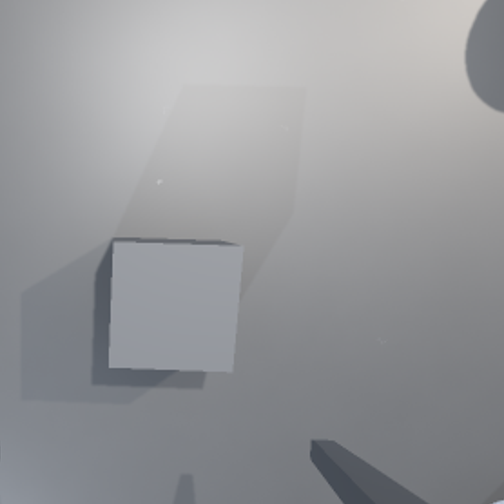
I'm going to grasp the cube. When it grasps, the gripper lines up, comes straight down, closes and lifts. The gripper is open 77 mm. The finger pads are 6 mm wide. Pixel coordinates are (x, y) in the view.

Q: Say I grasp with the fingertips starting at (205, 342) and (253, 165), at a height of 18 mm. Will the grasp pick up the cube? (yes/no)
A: no
